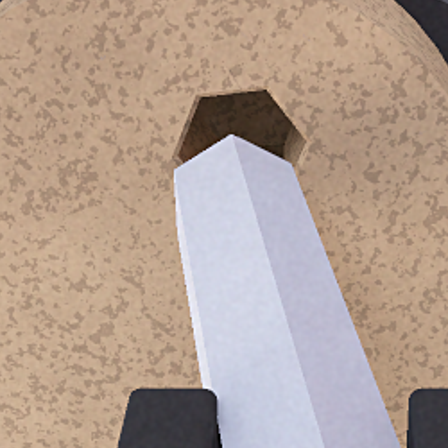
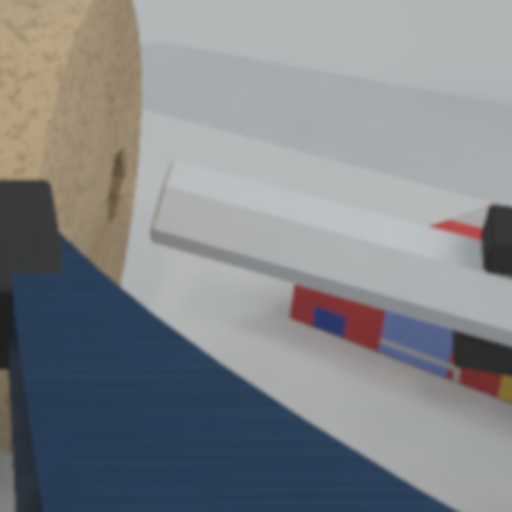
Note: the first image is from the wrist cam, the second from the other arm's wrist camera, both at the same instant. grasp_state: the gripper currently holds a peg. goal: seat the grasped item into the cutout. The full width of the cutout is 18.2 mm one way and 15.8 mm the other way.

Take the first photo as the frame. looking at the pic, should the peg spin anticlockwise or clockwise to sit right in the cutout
clockwise

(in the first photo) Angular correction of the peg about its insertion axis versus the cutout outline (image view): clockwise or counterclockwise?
clockwise

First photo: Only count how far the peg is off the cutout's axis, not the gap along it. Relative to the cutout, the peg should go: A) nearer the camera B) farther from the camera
A

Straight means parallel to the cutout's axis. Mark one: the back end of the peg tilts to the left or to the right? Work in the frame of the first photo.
right

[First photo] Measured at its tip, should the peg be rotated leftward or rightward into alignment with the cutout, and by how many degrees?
Rightward, 9°
